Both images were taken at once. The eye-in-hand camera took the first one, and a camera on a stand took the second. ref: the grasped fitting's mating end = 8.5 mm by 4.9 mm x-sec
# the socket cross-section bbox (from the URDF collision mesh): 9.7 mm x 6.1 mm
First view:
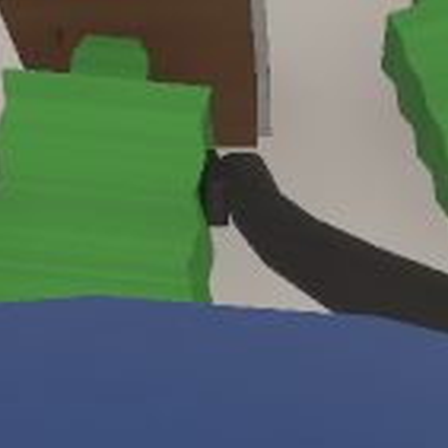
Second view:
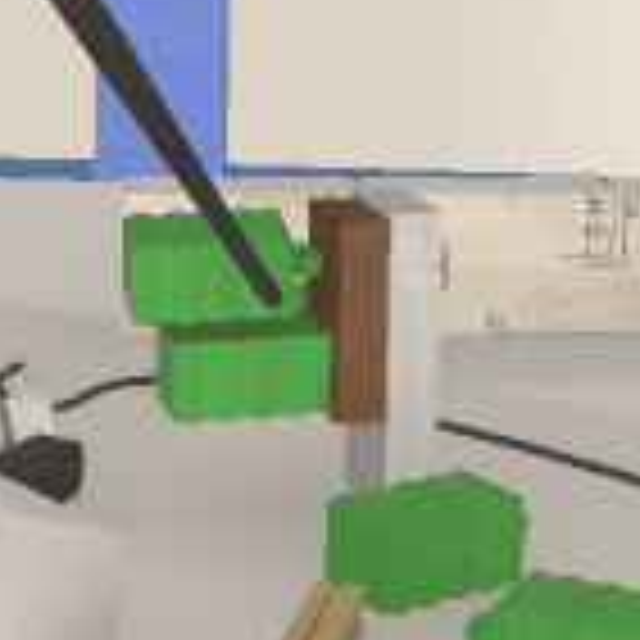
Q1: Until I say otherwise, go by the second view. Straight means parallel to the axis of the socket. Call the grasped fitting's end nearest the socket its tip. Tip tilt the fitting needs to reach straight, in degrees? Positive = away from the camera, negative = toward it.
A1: +5°

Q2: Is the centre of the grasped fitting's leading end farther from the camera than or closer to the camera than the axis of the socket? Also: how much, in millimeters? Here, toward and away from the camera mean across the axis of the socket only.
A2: 1.4 mm closer

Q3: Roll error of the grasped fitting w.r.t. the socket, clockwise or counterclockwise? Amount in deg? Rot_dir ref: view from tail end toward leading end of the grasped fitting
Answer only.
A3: 8° clockwise

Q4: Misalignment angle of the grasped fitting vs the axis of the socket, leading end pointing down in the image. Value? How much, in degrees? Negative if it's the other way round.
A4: 0

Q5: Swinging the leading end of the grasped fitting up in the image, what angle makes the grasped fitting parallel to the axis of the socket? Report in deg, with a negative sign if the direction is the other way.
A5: 0
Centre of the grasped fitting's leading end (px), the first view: [112, 43]
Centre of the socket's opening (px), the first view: [99, 40]
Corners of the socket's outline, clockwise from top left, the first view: [53, 30], [139, 26], [144, 50], [62, 53]
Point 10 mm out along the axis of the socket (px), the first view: [97, 121]
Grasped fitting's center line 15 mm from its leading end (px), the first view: [99, 168]
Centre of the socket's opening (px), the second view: [319, 257]
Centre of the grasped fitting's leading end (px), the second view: [319, 259]
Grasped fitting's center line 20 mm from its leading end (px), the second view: [230, 263]
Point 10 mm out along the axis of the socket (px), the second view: [276, 259]
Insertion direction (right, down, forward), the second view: [0.95, -0.01, 0.32]
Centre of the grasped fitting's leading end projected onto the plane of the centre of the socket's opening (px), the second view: [320, 259]
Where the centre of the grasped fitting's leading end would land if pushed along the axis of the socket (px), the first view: [112, 40]

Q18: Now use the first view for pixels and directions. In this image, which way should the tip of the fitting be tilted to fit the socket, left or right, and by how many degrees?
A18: Left, 4 degrees
